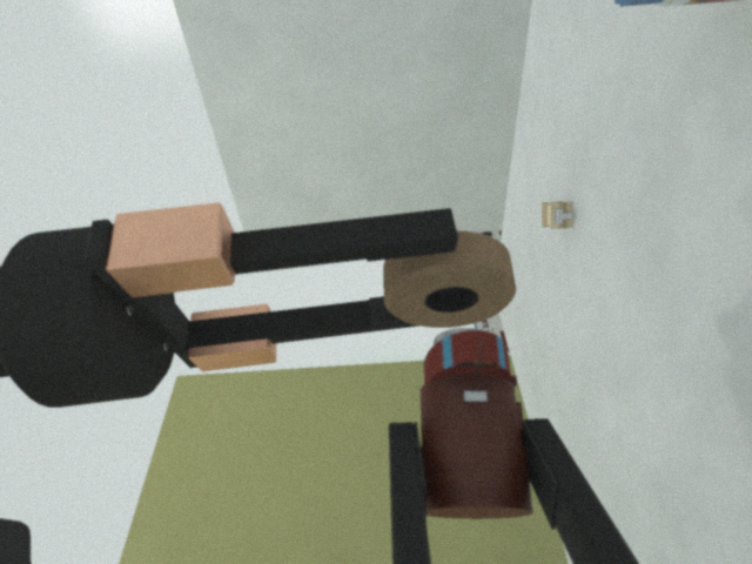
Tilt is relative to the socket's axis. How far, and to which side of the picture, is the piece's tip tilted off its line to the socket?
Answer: 2° to the right

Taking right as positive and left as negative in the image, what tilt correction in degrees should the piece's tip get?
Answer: -2°

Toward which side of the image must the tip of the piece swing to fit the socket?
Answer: Left

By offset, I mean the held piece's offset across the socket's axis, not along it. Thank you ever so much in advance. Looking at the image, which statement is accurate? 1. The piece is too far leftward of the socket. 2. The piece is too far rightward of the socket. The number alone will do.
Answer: 2

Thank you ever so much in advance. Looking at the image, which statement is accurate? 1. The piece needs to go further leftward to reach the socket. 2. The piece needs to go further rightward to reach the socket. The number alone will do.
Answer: 1

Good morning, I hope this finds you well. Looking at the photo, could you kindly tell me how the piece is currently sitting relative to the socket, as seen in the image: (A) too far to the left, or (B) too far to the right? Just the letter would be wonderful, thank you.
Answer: B

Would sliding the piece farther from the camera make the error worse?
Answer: No

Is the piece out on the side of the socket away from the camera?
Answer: No

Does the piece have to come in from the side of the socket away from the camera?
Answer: No
